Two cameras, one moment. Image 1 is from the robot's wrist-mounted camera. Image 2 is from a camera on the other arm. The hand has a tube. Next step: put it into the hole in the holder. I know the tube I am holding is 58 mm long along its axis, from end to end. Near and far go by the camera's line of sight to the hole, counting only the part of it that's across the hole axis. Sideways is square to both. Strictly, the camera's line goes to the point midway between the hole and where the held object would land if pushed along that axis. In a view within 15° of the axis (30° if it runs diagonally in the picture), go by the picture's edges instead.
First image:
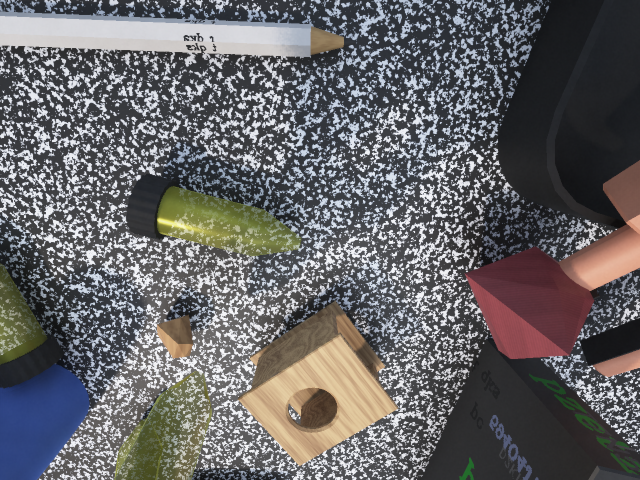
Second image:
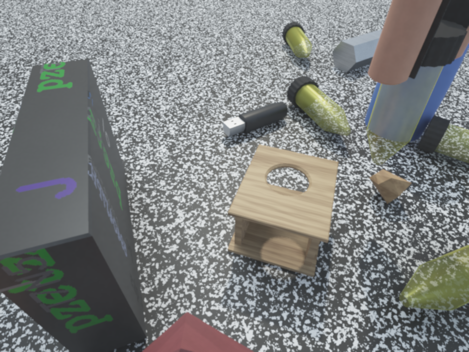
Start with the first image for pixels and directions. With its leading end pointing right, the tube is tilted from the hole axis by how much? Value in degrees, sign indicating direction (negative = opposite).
-2
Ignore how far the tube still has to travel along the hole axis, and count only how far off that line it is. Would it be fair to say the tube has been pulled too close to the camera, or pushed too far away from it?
pulled
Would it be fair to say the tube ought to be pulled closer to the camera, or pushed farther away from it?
pushed
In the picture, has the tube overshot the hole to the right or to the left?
It has overshot to the left.
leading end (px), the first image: (197, 376)
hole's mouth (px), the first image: (312, 410)
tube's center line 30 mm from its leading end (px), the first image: (166, 451)
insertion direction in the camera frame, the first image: [-0.02, -0.27, 0.96]
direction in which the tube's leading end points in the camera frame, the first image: [-0.04, -0.31, 0.95]
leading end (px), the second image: (377, 161)
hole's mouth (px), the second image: (288, 178)
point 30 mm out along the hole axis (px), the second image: (299, 119)
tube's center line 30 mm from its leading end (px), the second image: (399, 102)
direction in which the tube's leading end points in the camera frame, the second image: [0.02, 0.74, 0.67]
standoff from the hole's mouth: 1 mm
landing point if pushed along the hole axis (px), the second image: (376, 163)
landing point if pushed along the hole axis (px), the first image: (198, 373)
